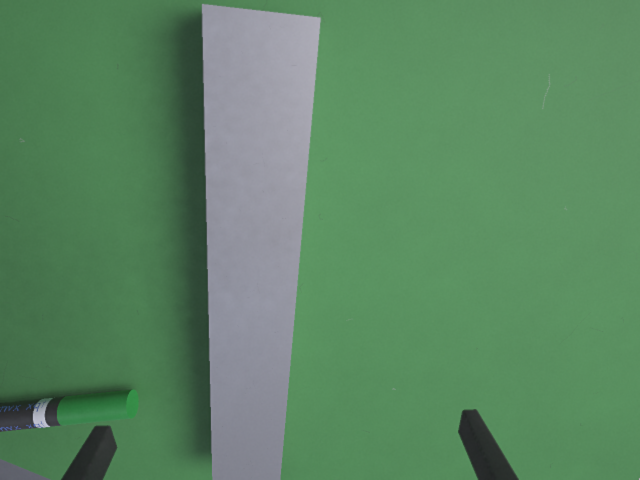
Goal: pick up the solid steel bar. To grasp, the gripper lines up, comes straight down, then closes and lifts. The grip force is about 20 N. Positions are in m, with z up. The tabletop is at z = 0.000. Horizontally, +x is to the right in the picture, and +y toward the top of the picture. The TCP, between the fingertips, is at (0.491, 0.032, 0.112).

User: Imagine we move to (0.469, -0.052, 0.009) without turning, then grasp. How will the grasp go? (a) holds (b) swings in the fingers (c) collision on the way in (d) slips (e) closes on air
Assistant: b

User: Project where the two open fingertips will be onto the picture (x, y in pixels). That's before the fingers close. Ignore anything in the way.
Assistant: (178, 386) and (341, 380)
